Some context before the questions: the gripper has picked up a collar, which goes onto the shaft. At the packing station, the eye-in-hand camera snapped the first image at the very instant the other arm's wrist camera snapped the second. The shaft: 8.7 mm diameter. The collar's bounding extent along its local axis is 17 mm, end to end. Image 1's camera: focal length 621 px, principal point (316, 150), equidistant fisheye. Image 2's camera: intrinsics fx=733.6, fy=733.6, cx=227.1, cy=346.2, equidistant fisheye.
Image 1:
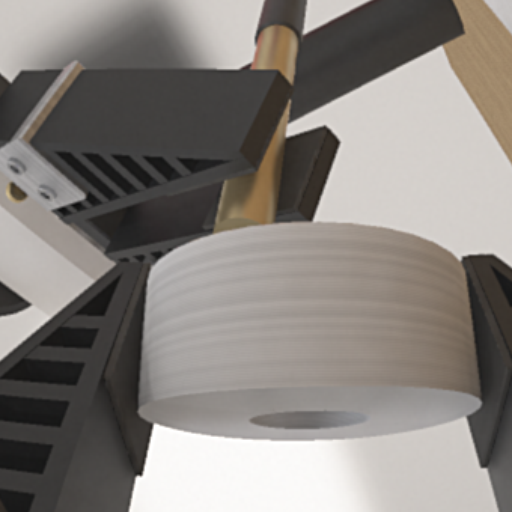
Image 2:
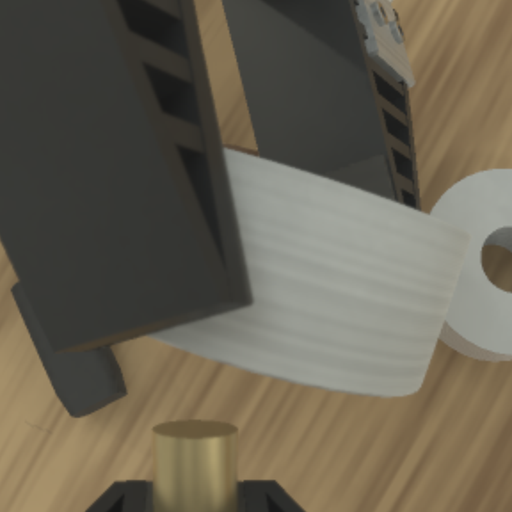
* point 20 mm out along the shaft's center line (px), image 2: (195, 228)
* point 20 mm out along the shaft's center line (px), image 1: (223, 357)
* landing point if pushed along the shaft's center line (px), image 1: (310, 237)
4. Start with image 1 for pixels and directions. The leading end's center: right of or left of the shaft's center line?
right
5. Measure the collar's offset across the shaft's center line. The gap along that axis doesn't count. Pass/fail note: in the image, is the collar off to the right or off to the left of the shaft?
Off to the right
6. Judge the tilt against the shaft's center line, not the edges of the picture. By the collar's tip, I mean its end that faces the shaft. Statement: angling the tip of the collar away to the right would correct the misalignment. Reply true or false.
true
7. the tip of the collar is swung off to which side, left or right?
left
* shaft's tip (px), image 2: (195, 428)
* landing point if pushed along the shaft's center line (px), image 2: (240, 412)
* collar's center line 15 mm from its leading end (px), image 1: (309, 404)
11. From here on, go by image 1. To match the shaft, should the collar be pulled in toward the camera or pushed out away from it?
Pushed out
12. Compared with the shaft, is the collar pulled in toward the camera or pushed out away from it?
Pulled in
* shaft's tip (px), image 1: (242, 238)
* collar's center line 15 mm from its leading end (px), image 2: (281, 194)
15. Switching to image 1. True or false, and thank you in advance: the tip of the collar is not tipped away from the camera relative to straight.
True
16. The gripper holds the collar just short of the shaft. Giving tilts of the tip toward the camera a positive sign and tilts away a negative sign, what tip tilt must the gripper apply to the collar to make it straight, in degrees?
-16°
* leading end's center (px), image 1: (306, 292)
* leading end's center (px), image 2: (241, 325)
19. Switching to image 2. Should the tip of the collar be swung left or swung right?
It should be swung right.
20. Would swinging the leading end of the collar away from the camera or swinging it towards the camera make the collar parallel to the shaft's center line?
towards
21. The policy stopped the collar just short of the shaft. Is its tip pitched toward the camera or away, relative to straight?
Its tip is pitched away from the camera.
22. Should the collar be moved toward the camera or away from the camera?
toward the camera
